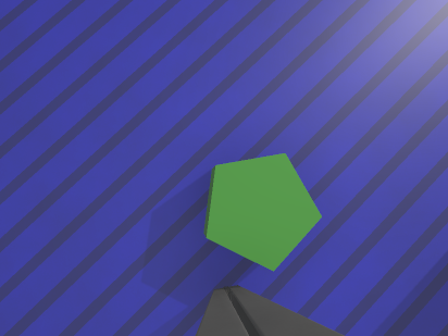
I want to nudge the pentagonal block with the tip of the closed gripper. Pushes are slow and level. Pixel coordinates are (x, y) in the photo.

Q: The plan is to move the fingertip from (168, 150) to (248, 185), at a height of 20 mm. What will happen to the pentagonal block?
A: It slides, and turns clockwise by about 15° (seen from above).
